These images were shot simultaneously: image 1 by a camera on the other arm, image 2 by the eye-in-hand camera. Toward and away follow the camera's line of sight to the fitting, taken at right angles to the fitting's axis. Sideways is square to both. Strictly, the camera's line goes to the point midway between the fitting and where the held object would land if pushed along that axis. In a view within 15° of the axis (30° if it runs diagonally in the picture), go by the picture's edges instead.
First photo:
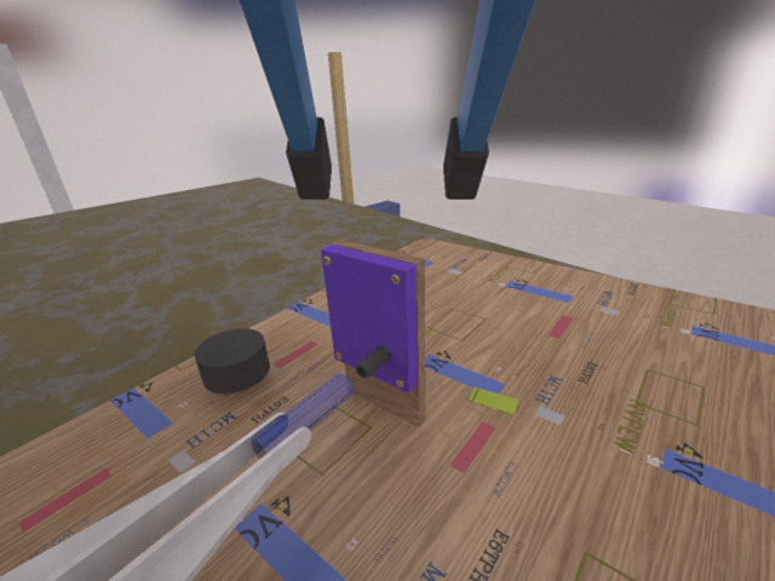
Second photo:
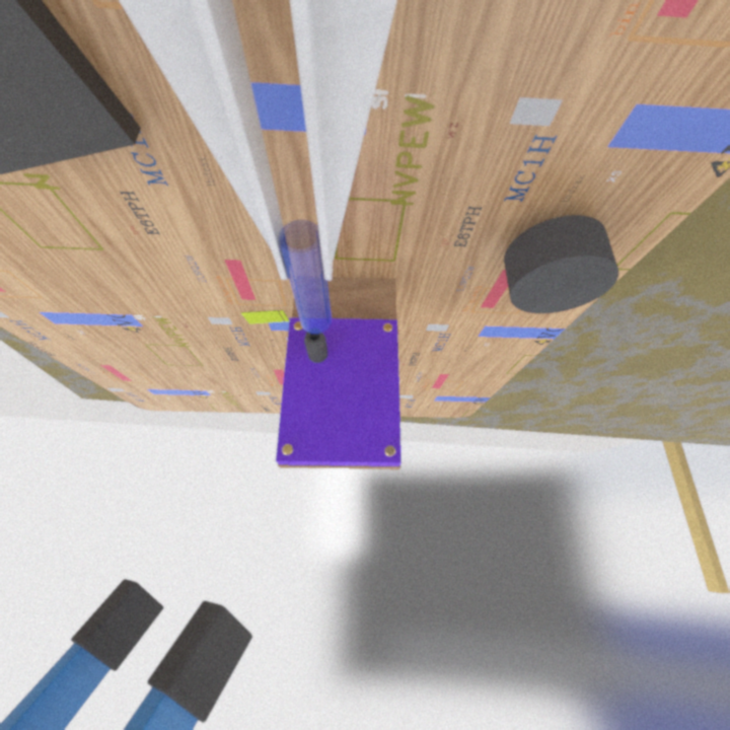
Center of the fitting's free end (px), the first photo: [361, 371]
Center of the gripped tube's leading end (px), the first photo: [344, 384]
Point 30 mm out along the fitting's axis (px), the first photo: [322, 403]
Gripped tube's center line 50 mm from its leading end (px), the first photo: [267, 446]
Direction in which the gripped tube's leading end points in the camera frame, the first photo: [0.60, -0.39, 0.70]
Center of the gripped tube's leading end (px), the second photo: [316, 320]
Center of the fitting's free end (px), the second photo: [314, 335]
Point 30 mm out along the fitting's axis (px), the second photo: [306, 301]
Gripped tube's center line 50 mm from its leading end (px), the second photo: [302, 244]
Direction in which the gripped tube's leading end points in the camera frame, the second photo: [-0.02, 0.40, 0.92]
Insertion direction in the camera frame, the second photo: [-0.02, 0.40, 0.92]
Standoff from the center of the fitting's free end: 11.8 mm
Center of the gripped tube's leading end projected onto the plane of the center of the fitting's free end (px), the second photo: [318, 332]
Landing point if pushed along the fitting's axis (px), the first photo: [358, 372]

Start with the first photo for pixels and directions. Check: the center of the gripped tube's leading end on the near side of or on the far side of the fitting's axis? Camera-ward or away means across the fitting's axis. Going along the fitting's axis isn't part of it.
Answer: Far side

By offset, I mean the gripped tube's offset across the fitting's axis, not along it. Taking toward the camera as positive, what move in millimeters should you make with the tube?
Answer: 2.5 mm

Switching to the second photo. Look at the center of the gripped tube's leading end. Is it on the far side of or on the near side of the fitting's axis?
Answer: Far side

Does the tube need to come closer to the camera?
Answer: Yes.

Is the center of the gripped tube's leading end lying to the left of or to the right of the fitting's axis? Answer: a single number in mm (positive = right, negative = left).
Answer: +2.3

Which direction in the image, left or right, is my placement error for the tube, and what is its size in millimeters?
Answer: Right, 2.3 mm
